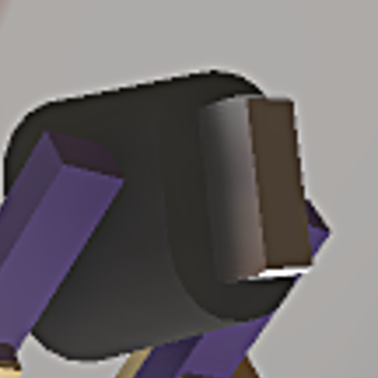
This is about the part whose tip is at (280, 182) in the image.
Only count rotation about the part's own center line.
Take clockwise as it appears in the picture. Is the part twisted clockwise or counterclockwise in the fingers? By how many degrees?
13 deg counterclockwise
